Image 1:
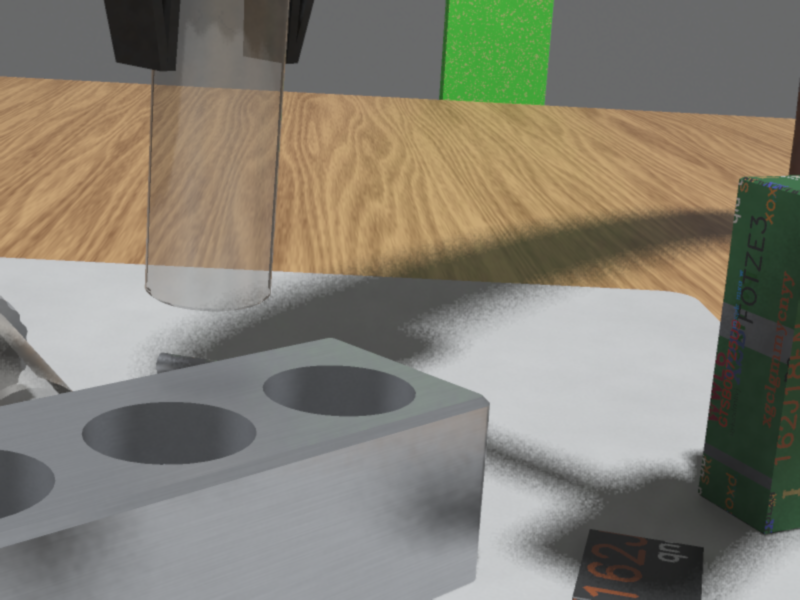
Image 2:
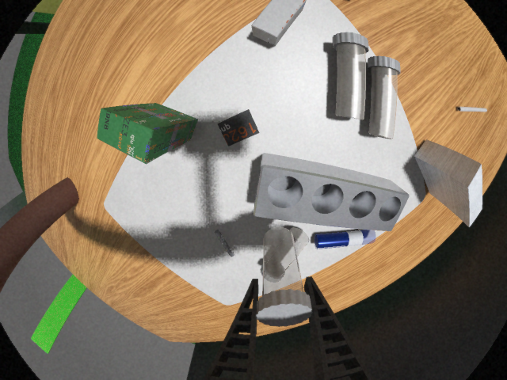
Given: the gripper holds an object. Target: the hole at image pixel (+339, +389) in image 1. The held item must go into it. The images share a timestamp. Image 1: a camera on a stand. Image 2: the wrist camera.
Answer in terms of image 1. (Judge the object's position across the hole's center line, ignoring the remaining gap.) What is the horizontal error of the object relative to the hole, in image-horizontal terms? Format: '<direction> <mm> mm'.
left 26.6 mm

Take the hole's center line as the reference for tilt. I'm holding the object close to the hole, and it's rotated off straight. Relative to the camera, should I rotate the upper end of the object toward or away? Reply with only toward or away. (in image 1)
away

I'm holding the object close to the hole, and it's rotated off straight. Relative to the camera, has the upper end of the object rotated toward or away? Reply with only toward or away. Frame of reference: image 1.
toward

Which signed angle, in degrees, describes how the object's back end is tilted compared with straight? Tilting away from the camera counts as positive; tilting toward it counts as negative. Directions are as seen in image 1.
-2°

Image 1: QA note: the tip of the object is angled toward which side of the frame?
Left

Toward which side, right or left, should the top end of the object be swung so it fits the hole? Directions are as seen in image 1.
left

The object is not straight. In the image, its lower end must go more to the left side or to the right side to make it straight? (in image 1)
right

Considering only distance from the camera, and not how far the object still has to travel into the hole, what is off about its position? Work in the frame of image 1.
It is too far from the camera
